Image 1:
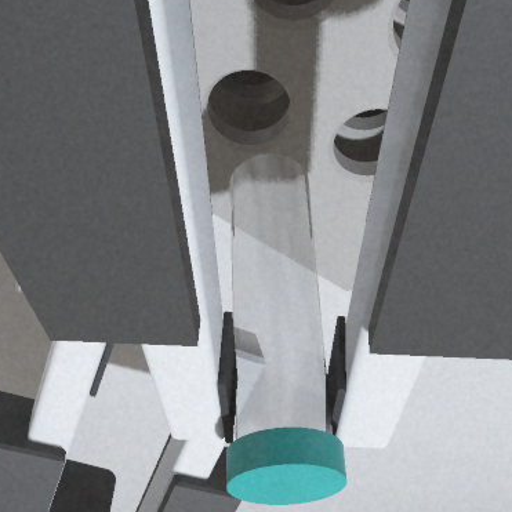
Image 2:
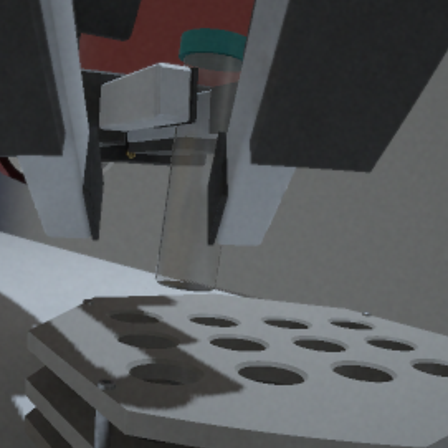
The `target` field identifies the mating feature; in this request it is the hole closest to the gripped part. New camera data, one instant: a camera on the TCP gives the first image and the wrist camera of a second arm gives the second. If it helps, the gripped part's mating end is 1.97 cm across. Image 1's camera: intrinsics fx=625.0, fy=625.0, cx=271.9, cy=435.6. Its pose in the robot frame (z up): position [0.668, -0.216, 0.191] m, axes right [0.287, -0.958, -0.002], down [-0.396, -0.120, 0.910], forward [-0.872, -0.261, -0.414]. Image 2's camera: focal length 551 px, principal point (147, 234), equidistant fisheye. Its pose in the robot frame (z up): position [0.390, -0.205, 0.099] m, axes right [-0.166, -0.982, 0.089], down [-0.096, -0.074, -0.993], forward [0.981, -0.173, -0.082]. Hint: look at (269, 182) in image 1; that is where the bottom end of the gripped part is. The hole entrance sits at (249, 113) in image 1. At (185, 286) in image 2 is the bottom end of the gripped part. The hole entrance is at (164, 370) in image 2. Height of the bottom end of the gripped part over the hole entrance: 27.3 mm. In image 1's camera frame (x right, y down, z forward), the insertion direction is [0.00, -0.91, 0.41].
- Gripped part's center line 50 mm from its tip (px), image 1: (279, 355)
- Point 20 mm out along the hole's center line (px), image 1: (247, 167)
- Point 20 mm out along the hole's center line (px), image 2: (170, 310)
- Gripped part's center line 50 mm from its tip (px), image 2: (206, 129)
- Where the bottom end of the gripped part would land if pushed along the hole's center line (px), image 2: (176, 367)
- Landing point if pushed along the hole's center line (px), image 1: (269, 106)
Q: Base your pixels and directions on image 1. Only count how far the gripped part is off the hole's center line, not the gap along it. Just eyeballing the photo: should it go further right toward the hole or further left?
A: It should go further left.
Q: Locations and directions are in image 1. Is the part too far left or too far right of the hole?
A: right
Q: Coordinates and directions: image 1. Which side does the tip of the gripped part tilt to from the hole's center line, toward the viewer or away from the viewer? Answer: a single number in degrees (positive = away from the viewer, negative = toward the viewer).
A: 0
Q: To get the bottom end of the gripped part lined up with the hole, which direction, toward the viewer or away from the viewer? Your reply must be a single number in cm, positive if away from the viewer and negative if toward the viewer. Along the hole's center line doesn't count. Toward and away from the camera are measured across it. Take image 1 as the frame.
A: +0.2
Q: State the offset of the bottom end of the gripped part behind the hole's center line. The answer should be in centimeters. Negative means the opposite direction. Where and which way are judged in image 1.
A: -0.2
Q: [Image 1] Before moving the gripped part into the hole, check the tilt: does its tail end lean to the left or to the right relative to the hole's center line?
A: Right
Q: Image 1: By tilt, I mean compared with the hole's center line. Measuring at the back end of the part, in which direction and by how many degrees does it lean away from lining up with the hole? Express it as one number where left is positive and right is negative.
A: -3°
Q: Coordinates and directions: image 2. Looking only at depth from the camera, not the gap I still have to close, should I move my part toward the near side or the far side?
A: Toward the near side.
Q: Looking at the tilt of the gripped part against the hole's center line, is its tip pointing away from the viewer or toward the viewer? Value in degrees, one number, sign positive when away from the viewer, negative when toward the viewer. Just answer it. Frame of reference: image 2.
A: -1
